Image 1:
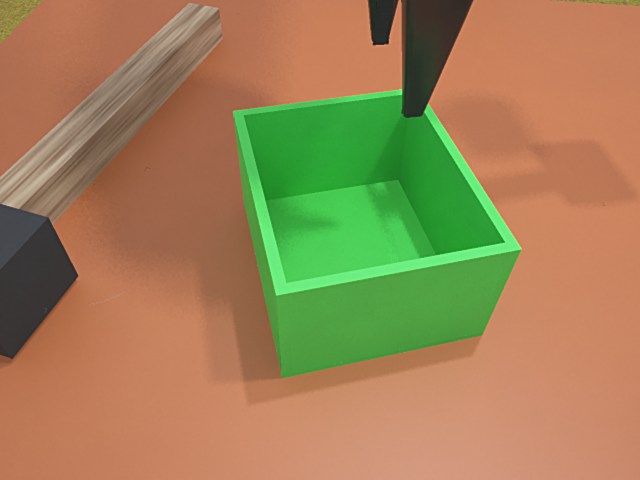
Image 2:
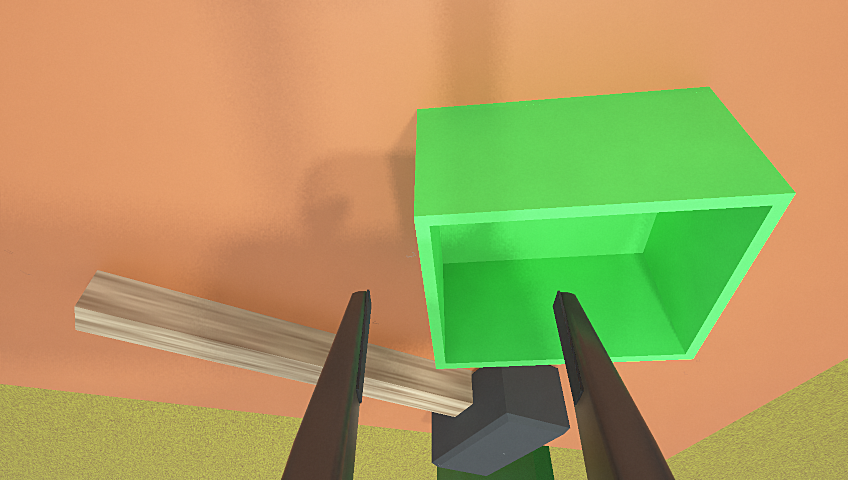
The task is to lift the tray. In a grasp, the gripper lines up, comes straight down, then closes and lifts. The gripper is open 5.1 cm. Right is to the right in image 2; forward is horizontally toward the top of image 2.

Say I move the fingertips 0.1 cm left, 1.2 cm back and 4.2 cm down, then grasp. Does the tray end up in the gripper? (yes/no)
yes

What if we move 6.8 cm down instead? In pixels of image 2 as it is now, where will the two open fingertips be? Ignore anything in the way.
[385, 152] and [521, 152]

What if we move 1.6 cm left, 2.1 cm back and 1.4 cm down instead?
[329, 299] and [484, 300]

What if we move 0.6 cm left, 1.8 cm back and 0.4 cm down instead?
[358, 322] and [522, 323]

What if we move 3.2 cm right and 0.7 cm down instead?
[485, 278] and [663, 279]
